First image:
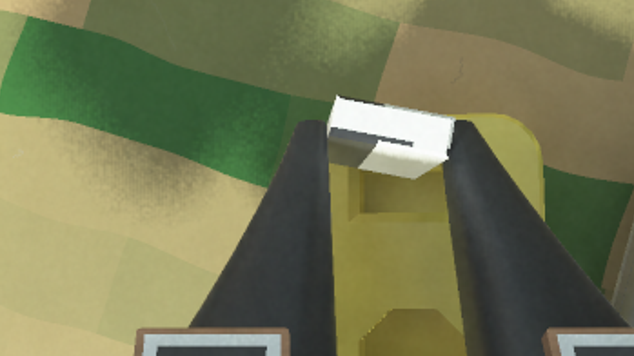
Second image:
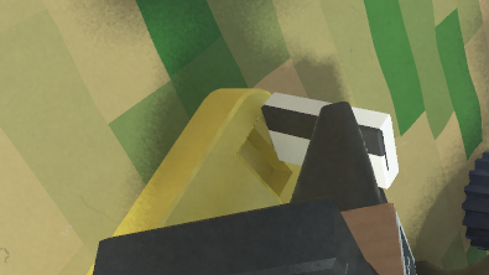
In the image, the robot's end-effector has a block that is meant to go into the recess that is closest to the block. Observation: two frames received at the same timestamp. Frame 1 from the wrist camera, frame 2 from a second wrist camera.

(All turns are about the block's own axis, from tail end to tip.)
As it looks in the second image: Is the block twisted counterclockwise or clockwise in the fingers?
clockwise
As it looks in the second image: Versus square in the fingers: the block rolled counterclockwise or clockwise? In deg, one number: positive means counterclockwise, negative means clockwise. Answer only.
-11
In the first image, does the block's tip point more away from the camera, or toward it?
away
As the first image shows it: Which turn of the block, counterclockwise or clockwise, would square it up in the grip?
counterclockwise
